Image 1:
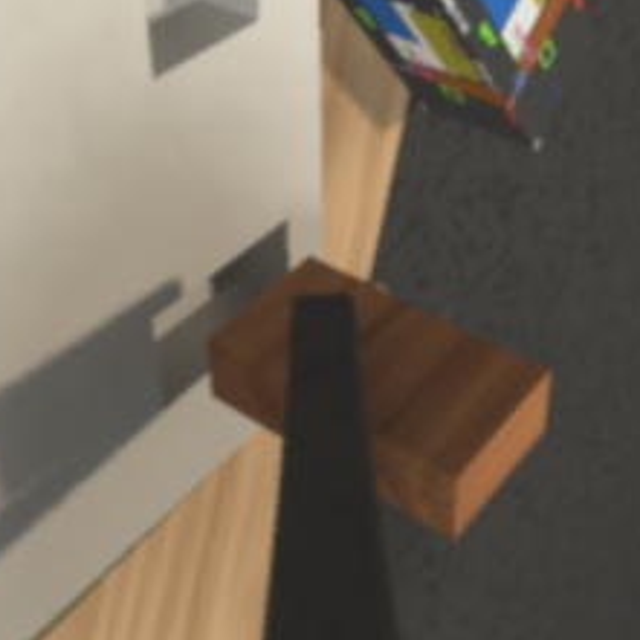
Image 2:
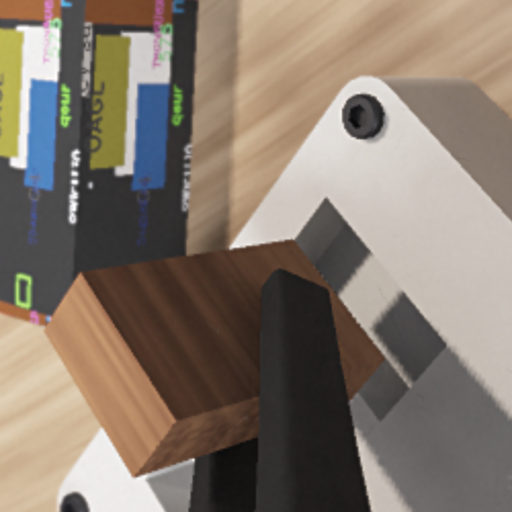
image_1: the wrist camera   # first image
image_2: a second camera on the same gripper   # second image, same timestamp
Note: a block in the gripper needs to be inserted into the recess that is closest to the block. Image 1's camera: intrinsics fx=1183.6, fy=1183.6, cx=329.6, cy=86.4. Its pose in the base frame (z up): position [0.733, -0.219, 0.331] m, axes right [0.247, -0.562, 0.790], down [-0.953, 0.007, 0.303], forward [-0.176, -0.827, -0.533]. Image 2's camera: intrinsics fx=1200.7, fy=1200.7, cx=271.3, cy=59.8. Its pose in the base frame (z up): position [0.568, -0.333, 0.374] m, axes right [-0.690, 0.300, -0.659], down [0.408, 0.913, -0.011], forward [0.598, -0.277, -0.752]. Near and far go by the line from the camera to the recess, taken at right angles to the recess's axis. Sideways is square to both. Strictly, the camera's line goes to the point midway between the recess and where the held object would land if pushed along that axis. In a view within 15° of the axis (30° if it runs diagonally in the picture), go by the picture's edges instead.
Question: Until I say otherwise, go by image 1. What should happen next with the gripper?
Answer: It's lined up and straight, so slide it straight in.
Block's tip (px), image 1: (261, 323)
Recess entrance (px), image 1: (227, 311)
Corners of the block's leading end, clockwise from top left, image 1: (206, 337), (309, 254), (311, 310), (211, 396)
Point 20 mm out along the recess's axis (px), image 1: (343, 375)
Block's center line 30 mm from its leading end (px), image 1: (452, 426)
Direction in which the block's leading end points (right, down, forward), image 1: [-0.79, -0.30, 0.53]
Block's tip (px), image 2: (318, 321)
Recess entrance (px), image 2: (352, 307)
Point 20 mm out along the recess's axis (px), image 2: (254, 330)
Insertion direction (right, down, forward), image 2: [0.66, 0.01, 0.75]
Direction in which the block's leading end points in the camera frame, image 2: [0.66, 0.01, 0.75]
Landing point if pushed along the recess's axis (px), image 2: (347, 314)
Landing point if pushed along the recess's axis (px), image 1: (226, 304)
